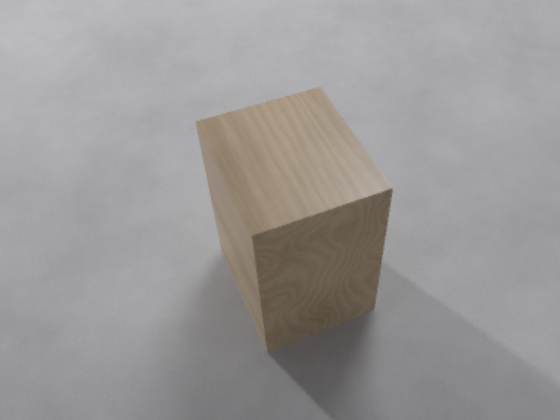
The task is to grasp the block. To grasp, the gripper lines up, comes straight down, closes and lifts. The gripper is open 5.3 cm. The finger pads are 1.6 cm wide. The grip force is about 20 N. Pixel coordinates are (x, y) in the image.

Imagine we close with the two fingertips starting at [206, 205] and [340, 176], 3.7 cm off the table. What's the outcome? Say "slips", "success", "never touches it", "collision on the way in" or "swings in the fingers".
success
